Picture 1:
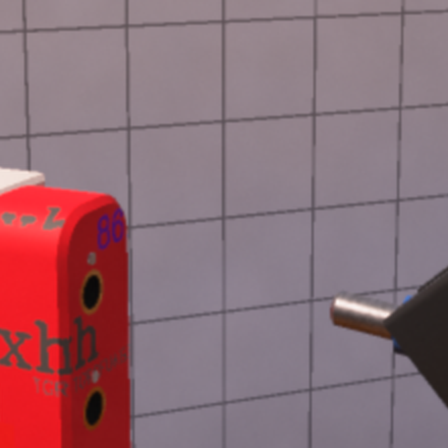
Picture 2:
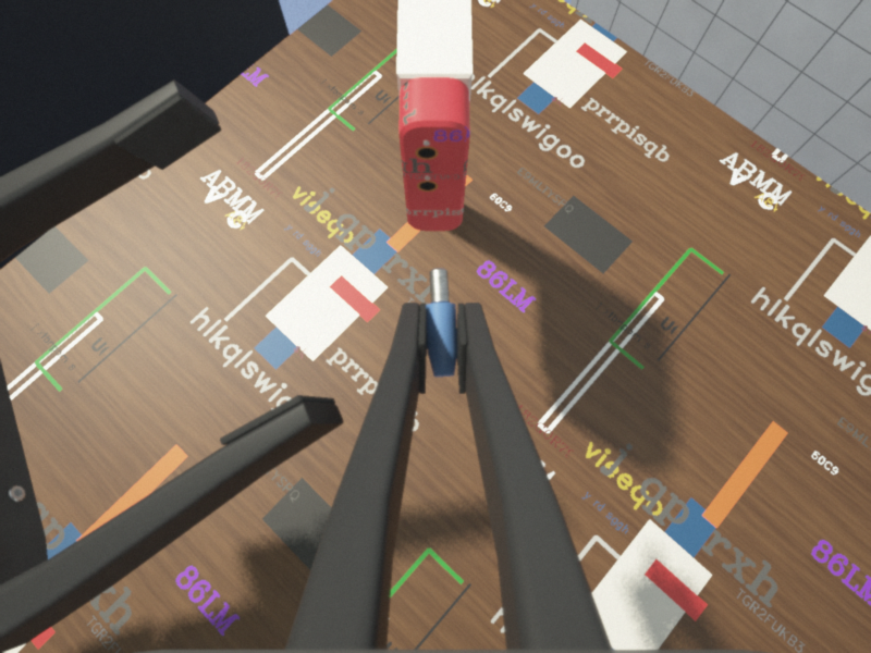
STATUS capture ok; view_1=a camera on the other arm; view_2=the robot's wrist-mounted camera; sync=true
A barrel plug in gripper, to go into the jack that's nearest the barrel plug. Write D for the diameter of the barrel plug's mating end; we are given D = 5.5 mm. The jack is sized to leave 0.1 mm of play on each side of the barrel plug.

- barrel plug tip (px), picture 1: (333, 306)
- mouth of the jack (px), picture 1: (91, 292)
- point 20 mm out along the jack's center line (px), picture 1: (200, 308)
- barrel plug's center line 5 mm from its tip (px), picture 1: (364, 314)
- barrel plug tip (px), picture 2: (438, 269)
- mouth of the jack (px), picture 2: (426, 153)
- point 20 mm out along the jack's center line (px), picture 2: (426, 209)
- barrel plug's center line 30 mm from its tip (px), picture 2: (443, 370)
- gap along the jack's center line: 41.0 mm
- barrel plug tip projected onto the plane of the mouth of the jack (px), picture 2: (438, 149)
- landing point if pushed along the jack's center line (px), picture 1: (102, 273)
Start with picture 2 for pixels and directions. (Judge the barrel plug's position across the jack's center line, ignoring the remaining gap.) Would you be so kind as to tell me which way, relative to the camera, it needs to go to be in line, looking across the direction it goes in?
Away from the camera
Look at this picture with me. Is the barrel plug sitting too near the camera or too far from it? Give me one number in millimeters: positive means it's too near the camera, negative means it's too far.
+2.1 mm
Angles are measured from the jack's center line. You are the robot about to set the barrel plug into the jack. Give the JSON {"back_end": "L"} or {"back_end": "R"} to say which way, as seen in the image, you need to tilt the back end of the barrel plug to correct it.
{"back_end": "L"}
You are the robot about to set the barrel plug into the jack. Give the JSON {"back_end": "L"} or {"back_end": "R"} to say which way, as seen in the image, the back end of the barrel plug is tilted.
{"back_end": "R"}
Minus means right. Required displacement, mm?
3.6 mm
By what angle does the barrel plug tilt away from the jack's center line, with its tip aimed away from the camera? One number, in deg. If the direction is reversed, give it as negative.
-7.7
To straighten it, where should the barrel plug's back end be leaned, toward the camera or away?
It should be leaned toward the camera.
